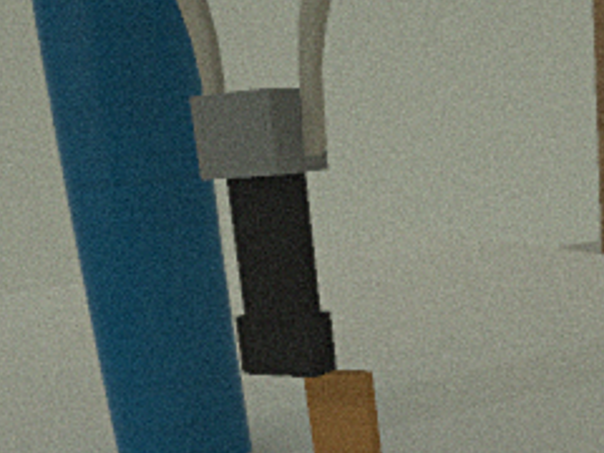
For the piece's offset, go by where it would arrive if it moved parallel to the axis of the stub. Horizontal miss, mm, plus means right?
-12 mm
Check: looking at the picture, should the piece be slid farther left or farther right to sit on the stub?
Farther right
